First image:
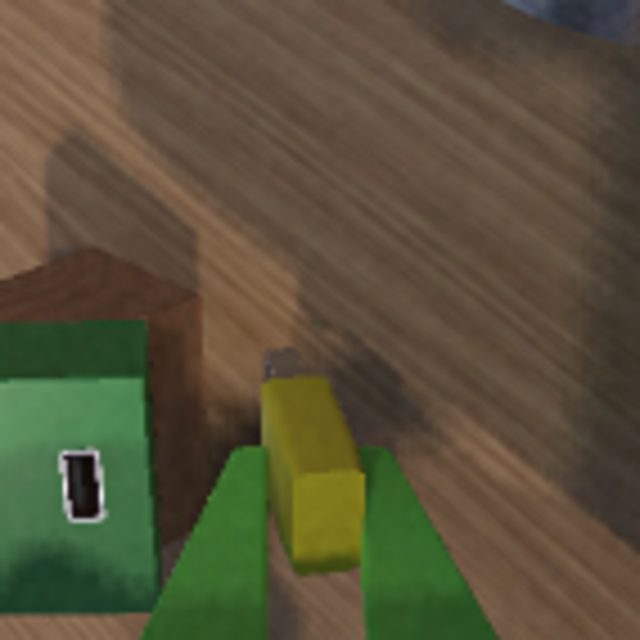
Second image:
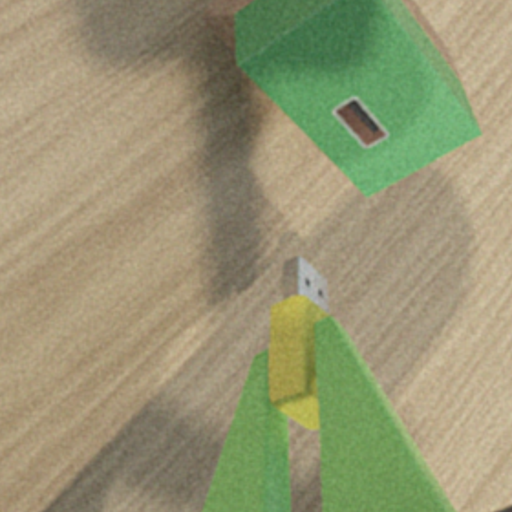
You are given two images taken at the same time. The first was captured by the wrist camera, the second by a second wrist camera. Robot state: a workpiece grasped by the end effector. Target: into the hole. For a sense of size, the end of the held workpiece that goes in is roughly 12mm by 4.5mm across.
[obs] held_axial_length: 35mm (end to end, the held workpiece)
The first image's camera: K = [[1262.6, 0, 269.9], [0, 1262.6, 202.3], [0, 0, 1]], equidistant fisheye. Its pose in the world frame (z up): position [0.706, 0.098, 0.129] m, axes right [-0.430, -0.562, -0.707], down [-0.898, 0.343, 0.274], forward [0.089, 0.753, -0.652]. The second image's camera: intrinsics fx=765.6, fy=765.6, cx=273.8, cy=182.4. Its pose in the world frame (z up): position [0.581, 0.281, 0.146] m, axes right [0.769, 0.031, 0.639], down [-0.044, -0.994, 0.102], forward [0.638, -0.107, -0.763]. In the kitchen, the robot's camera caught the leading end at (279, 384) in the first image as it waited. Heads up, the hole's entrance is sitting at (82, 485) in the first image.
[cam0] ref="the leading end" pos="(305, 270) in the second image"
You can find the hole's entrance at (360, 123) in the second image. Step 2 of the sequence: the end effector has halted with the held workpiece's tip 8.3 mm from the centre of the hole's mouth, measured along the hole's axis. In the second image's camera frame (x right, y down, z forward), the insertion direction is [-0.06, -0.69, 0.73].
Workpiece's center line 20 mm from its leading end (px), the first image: (305, 459)
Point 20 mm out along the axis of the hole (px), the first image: (73, 563)
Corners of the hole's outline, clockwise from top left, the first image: (63, 453), (95, 452), (101, 516), (70, 517)
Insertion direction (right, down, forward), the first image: [-0.06, -0.37, 0.93]
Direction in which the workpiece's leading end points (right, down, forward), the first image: [-0.16, -0.36, 0.92]
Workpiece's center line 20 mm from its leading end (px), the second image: (306, 347)
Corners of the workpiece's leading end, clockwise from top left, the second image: (282, 261), (298, 254), (328, 280), (312, 286)
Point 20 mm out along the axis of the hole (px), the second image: (376, 190)
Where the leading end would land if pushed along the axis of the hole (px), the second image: (302, 244)
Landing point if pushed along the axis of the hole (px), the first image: (275, 356)
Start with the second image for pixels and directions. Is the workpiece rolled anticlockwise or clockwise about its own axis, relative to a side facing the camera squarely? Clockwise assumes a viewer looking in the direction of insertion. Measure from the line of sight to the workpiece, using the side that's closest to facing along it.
Anticlockwise
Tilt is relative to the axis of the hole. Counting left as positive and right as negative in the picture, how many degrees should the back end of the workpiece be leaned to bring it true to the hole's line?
-5°
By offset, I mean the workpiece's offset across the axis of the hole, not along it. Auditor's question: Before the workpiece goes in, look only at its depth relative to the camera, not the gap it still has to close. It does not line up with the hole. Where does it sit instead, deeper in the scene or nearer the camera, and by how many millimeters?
Deeper in the scene, 33.9 mm
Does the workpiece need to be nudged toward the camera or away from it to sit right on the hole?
Toward it
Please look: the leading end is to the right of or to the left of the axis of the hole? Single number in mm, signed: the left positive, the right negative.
17.1
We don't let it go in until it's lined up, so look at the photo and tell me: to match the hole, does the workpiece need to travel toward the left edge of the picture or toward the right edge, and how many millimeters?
Toward the right edge, 17.1 mm
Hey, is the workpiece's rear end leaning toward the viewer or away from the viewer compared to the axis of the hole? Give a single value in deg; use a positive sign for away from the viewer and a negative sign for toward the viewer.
3
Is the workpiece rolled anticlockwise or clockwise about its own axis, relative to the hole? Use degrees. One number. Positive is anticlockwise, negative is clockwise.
-1
